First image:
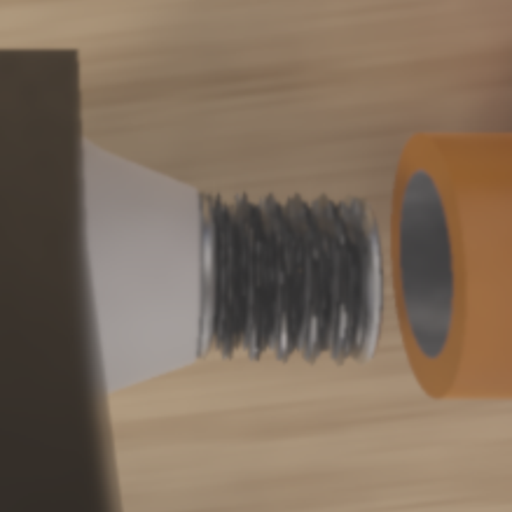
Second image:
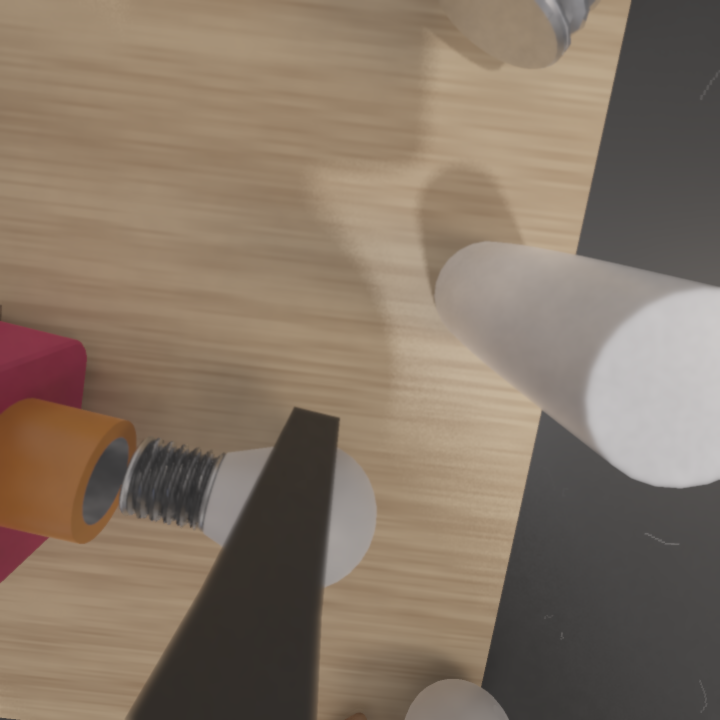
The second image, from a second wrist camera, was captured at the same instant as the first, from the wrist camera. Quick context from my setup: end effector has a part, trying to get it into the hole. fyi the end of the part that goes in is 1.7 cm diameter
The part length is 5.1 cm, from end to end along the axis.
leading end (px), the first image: [366, 279]
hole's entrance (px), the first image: [424, 262]
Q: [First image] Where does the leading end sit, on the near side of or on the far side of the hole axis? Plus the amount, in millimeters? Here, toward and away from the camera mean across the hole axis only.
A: 1.9 mm to the far side
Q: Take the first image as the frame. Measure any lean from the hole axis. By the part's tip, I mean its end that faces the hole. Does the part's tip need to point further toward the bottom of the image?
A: No
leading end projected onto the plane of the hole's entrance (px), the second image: [111, 468]
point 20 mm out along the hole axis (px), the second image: [202, 502]
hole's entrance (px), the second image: [107, 480]
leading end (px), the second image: [136, 474]
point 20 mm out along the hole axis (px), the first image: [220, 262]
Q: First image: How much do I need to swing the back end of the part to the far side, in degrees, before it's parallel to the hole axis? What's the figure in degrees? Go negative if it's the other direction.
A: -1
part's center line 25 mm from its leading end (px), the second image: [254, 500]
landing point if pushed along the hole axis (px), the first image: [419, 279]
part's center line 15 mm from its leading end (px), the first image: [214, 274]
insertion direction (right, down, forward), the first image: [1.00, 0.00, 0.00]
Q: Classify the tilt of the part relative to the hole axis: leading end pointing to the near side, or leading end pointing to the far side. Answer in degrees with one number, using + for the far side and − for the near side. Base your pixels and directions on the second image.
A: -2
